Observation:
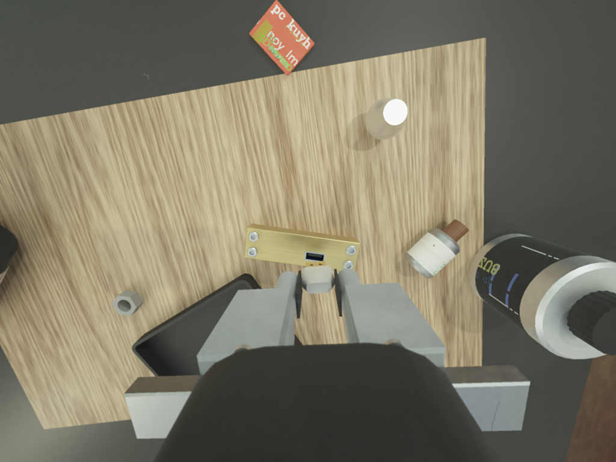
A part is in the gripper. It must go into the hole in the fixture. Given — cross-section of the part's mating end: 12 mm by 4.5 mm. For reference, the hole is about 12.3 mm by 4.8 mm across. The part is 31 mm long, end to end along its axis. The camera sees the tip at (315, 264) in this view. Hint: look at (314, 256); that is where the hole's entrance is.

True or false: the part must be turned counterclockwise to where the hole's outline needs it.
False

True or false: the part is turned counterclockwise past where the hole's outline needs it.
True

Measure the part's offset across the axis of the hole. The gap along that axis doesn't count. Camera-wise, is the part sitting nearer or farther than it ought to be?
nearer

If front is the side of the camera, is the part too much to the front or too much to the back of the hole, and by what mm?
Too much to the front, 1.4 mm.
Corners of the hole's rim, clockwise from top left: (306, 252), (324, 254), (323, 261), (305, 259)
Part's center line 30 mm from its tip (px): (318, 286)
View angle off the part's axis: 21°
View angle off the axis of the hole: 20°
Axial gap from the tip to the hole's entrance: 18.0 mm
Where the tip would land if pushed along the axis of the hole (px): (315, 255)
